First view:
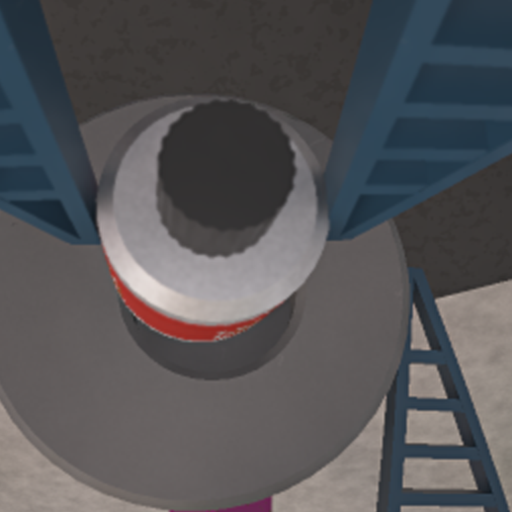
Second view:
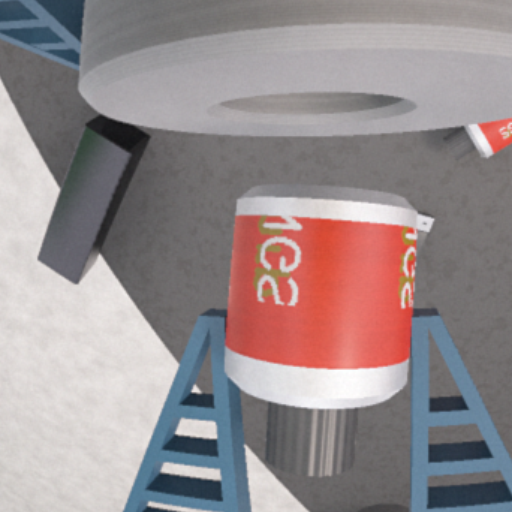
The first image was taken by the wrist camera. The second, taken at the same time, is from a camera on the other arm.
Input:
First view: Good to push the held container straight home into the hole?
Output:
No. Tilt the held container's back end 5 degrees to the left and 7 degrees away from the viewer, pivoting on its leading end. Shift the held container 2 mm to the right and 1 mm toward the viewer. Then slide it straight in.
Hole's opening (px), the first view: (212, 286)
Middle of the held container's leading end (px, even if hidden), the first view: (198, 254)
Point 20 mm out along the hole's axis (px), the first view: (211, 244)
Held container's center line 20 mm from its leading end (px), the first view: (209, 220)
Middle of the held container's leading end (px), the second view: (328, 195)
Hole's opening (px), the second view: (311, 111)
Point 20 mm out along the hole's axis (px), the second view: (315, 245)
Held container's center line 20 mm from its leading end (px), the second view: (318, 328)
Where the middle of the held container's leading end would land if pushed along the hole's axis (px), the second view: (325, 112)
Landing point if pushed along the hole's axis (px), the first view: (200, 279)
